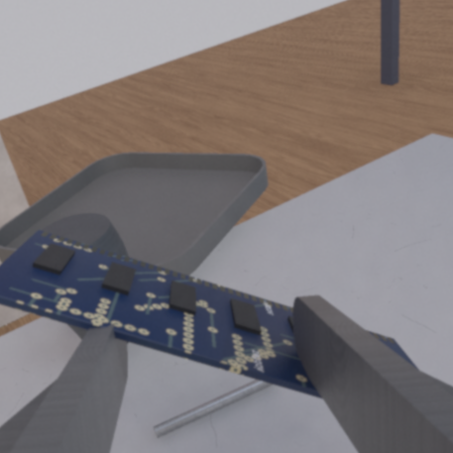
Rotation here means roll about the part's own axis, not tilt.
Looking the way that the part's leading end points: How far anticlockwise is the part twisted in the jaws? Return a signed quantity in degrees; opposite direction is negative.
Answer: -22.4
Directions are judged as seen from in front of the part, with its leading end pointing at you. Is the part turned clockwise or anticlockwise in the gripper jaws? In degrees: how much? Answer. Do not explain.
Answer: anticlockwise, 22.4 degrees
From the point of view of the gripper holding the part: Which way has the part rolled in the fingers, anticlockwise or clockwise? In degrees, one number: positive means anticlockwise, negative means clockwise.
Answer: -22.4
